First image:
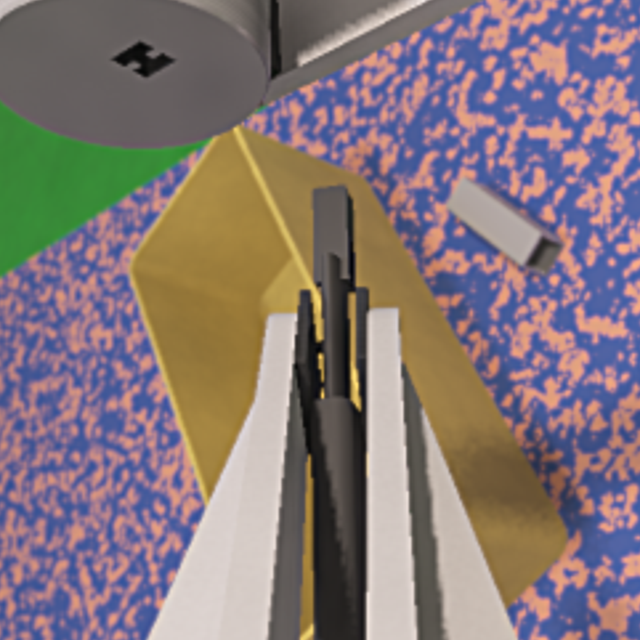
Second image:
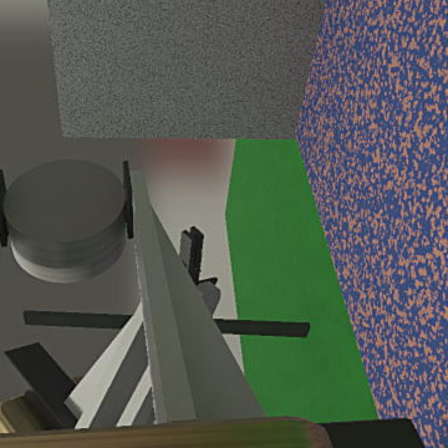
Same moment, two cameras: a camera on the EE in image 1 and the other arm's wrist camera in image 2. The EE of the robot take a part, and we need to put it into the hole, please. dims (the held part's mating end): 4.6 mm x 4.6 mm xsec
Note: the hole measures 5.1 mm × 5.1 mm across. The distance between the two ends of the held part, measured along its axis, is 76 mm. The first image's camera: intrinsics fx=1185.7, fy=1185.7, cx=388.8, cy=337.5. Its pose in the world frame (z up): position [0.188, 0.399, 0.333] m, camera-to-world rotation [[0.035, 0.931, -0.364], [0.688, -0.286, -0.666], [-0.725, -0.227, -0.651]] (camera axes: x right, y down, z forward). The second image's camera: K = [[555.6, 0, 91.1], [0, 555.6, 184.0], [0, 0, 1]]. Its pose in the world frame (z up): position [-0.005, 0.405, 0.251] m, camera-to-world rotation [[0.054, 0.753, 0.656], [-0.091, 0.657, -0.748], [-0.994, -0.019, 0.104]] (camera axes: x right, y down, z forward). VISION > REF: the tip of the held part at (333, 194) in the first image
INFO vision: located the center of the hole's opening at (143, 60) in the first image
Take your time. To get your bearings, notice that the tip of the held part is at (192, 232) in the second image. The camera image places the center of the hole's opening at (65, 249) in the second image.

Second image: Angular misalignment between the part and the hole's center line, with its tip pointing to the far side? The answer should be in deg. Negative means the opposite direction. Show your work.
Tip at (192, 232)
10 mm back along its center line: (190, 256)
If it were straight, that would be at (190, 256)
The difference has a component of 0.5 px to the near side
At about 2.55 px/mm, that's 0.5 / 2.55 = 0.2 mm
Its tail end leans asin(0.2 / 10) = 1° that way, so its tip points to the far side
So: +1
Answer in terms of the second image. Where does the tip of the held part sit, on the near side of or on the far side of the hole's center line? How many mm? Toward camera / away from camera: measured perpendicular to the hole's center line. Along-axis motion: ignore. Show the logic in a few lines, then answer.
The second image: tip at (192, 232), hole at (65, 249)
The first image: tip at (333, 194), hole at (143, 60)
Let g be the gap along the axis, d the offset away from the second image's camera, and s the offset to the right in the second image
s ≈ 36.0 mm
In the second image it looks 0.3 mm out along the axis: 0.68 g - 0.72 d + 0.12 s = 0.3
In the first image it looks 15.5 mm out along the axis: 0.83 g + 0.46 d + 0.32 s = 15.5
Solving: g = 1.1 mm, d = 6.6 mm
So: Far side, 6.6 mm
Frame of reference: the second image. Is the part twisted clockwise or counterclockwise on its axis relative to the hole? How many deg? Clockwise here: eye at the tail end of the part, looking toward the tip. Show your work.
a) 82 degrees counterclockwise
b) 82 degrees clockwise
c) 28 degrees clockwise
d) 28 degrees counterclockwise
Across its tip, its midline runs from (186, 235) to (199, 229)
Matched to the hole, that would run from (184, 233) to (200, 232)
So it's rolled about 28° clockwise
So: c
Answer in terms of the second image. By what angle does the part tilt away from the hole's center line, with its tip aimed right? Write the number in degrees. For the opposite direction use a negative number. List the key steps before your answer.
Tip at (192, 232)
10 mm back along its center line: (190, 256)
If it were straight, that would be at (190, 256)
The difference has a component of 0.8 px left
At about 3.39 px/mm, that's 0.8 / 3.39 = 0.2 mm
Its tail end leans asin(0.2 / 10) = 1° that way, so its tip points right
So: +1
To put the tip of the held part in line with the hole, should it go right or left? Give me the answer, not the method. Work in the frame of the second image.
Left
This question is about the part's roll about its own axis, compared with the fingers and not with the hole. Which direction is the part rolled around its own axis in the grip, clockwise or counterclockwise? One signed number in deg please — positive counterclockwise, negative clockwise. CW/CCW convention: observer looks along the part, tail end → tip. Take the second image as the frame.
+9
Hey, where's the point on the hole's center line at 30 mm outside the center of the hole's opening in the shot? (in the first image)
(133, 309)
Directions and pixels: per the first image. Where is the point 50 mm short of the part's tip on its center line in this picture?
(341, 562)
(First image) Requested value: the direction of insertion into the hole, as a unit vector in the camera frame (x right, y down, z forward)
[-0.04, -0.93, 0.36]
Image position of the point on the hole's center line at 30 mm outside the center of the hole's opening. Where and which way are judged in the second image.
(74, 314)
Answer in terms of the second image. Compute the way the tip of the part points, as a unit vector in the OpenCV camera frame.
[-0.04, -0.77, -0.64]
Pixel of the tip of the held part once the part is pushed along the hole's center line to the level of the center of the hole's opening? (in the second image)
(193, 230)
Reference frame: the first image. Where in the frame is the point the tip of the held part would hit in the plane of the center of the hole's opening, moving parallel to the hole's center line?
(332, 186)
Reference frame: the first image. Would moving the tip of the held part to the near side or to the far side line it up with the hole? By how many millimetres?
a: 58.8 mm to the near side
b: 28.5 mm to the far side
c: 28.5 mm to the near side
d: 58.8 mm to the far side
c
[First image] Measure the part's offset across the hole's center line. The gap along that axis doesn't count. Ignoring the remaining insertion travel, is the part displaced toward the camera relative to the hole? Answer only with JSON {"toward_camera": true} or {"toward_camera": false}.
{"toward_camera": false}
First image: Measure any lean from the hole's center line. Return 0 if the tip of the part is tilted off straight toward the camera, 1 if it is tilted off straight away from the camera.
1
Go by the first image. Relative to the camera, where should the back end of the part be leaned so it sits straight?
Away from the camera
